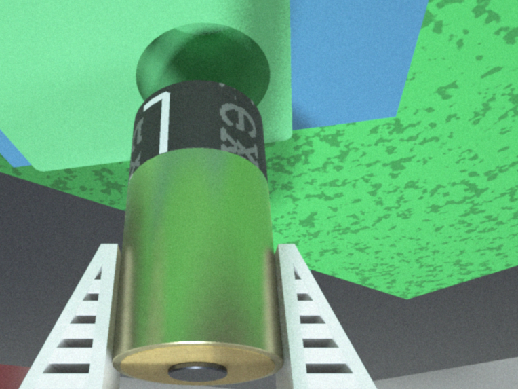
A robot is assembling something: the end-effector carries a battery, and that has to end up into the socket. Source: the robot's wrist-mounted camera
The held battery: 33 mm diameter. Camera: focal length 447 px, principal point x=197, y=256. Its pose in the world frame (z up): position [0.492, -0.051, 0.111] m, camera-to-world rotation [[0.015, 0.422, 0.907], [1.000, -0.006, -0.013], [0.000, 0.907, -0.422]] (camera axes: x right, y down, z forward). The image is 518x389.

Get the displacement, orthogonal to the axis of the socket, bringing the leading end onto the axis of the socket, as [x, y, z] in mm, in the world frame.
[-2.0, 1.3, 0.0]

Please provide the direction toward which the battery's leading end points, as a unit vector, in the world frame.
[0.05, 0.00, -1.00]

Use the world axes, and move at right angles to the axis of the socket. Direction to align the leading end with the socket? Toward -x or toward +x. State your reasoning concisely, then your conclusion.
Move to the right ≈ 1.2 mm, along [0.01, 1.00, 0.00]
Move away from the viewer ≈ -2.0 mm, along [1.00, -0.01, 0.00]
x: 1.2 × 0.01 + -2.0 × 1.0 = -2.0 mm
Final answer: -x

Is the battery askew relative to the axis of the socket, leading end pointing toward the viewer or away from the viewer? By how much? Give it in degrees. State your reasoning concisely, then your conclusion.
Leading end at x=198, y=131
50 mm back along its center line: x=197, y=315
If it were straight, that would be at x=198, y=318
The difference has a component of 3.6 px toward the viewer
At about 1.44 px/mm, that's 3.6 / 1.44 = 2.5 mm
Its tail end leans asin(2.5 / 50) = 3° that way, so its leading end points away from the viewer
Final answer: away, 3°

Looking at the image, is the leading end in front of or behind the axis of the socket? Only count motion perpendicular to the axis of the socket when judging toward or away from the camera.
behind

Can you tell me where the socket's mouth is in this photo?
x=202, y=82

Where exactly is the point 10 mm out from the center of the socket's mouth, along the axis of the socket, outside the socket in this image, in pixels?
x=203, y=111

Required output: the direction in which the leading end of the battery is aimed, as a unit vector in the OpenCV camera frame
[0.00, -0.88, 0.47]

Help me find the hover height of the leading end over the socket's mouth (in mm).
14.9 mm

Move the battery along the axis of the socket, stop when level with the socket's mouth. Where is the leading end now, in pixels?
x=198, y=88
